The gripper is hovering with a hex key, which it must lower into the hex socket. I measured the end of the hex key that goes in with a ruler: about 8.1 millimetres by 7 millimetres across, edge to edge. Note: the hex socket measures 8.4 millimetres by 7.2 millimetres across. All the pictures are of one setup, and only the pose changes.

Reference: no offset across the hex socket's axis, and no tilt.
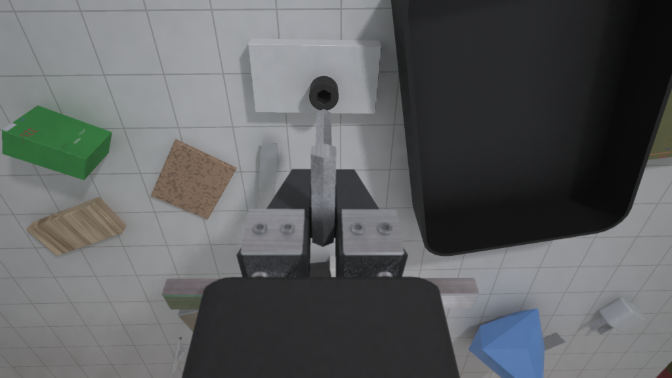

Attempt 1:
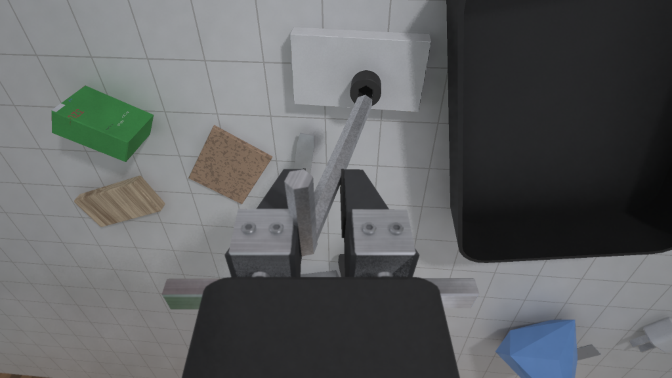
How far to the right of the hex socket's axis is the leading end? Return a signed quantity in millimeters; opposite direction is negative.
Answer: 0
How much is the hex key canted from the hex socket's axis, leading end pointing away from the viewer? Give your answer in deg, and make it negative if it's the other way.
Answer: -7
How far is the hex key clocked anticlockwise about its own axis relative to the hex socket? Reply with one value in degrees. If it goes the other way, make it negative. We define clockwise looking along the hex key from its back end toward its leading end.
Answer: 0
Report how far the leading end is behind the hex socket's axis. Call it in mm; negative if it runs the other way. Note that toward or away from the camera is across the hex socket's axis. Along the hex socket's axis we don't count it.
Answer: -5

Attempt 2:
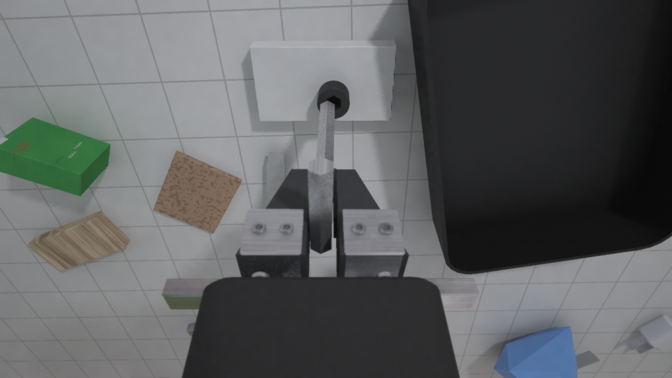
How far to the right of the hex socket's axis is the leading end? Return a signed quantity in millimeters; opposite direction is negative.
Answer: -3
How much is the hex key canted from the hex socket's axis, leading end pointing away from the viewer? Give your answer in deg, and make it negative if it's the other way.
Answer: -5
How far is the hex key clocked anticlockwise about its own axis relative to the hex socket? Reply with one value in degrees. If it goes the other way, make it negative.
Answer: -2
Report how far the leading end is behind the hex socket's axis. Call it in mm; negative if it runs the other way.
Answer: 0

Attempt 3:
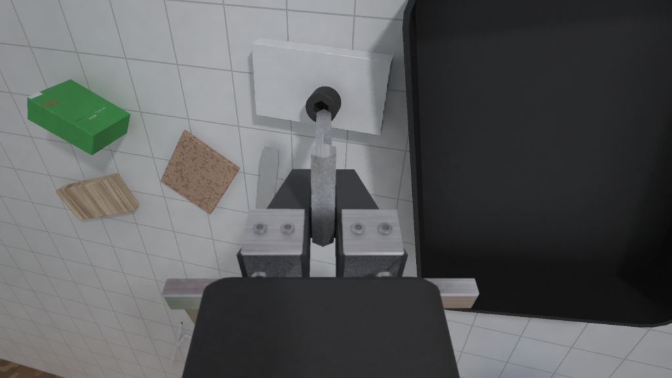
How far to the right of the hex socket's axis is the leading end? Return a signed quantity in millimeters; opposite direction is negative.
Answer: +2
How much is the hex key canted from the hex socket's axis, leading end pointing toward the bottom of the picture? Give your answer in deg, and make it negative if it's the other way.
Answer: -2
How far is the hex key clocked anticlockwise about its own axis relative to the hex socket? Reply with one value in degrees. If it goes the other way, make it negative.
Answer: +2
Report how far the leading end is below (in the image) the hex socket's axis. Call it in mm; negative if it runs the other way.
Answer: +2

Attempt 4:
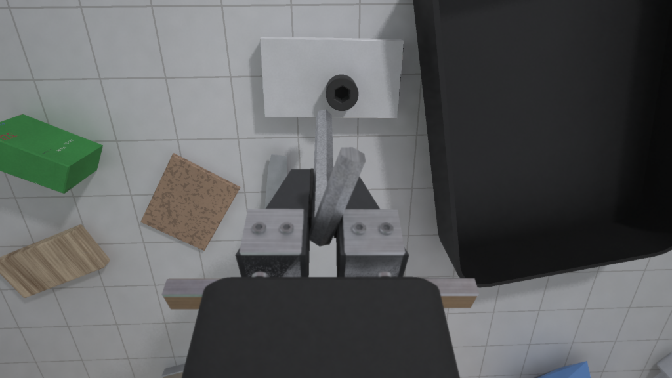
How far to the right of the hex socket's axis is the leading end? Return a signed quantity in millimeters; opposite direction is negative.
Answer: -9
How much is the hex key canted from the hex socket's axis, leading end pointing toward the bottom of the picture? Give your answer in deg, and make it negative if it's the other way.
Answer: -11
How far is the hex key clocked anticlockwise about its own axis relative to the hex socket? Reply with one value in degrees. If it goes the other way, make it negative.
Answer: -16
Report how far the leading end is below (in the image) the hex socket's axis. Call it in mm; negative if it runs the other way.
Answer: +10

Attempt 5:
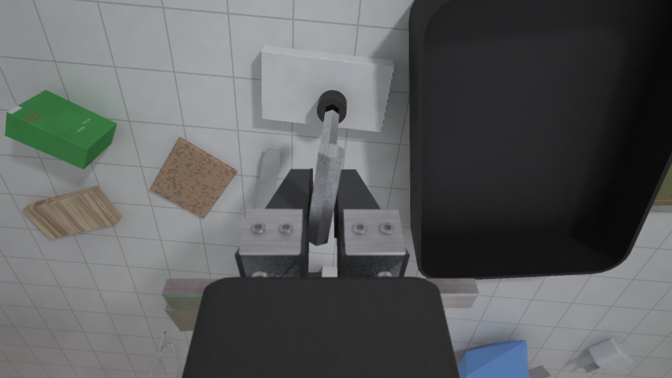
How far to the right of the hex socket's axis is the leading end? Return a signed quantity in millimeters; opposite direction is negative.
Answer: 0
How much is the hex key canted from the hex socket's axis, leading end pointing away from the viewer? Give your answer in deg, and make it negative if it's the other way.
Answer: 0
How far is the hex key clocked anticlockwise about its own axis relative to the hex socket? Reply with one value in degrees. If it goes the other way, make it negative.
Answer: -2
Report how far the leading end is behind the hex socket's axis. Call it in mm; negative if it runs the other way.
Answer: -5

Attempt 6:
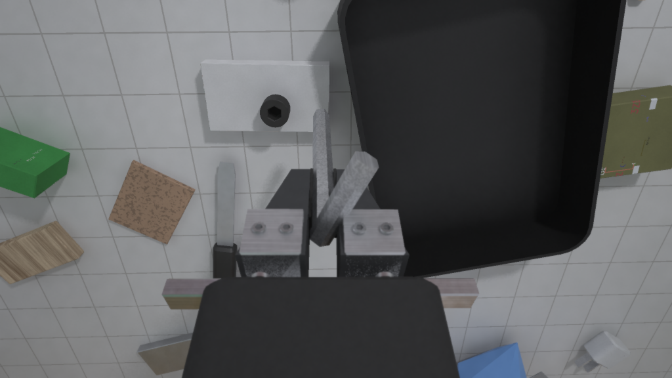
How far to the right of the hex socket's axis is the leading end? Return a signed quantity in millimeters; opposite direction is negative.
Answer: +24
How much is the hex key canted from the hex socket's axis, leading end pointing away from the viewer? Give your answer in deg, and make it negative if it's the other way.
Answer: -7
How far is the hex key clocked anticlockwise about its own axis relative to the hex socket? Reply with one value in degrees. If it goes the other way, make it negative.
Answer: -24
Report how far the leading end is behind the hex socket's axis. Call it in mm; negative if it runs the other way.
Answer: -13

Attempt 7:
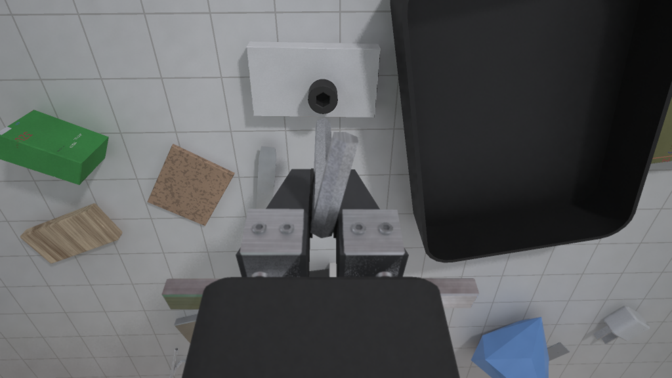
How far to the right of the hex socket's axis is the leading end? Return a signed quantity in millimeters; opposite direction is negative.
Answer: 0
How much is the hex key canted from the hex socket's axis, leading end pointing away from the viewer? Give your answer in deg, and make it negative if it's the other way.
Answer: +4
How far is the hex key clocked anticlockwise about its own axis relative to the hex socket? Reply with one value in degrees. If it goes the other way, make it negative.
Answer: -12
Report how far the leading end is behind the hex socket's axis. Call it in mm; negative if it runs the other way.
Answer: +5
